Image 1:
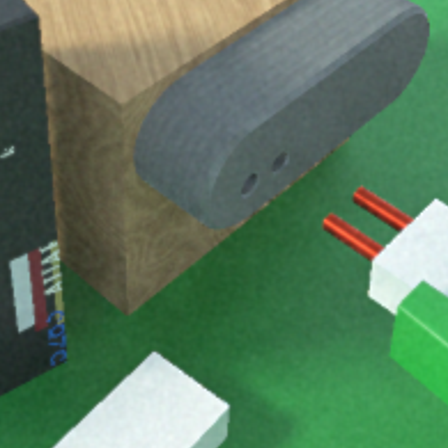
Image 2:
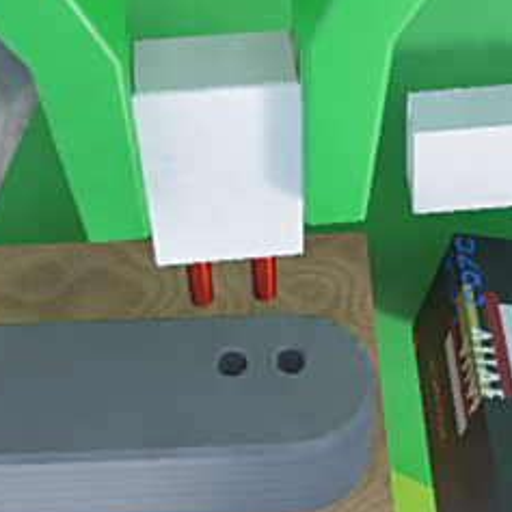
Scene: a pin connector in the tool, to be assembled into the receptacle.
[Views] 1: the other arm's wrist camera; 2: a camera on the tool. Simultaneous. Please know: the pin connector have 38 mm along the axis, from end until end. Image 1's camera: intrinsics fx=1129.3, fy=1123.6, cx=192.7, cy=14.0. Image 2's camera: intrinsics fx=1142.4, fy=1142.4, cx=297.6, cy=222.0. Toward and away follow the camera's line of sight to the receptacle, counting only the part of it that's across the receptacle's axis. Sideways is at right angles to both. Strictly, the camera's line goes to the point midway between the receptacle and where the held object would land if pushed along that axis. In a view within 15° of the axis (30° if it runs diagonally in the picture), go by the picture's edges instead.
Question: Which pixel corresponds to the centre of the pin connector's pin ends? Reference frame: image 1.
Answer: (343, 207)
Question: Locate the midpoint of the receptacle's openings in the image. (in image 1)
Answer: (266, 173)
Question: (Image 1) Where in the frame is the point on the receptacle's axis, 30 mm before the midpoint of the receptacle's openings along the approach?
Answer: (409, 269)
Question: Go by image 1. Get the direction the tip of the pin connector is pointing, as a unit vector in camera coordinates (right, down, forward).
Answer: [-0.72, -0.43, 0.54]
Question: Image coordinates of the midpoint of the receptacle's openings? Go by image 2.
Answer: (261, 360)
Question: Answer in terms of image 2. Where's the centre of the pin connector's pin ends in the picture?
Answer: (233, 295)
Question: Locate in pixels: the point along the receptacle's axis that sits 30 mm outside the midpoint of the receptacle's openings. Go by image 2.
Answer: (252, 210)
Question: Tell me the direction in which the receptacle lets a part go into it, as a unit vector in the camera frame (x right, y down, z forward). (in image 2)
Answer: [0.01, 0.68, 0.73]
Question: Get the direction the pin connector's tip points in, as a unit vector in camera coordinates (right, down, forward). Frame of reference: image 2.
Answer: [0.01, 0.68, 0.73]
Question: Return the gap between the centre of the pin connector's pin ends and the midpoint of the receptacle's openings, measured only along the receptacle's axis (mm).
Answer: 14.5 mm
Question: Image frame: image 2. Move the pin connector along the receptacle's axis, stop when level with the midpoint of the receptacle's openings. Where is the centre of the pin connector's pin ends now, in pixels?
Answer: (238, 361)
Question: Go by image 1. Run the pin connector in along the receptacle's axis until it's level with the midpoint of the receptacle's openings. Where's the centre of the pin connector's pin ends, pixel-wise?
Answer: (277, 164)
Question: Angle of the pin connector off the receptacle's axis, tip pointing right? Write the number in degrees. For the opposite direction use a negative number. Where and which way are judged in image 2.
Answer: 0
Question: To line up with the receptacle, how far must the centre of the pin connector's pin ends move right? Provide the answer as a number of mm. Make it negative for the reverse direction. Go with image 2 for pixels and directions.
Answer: 3.1
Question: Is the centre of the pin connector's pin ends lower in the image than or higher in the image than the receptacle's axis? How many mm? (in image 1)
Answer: higher, 2.4 mm
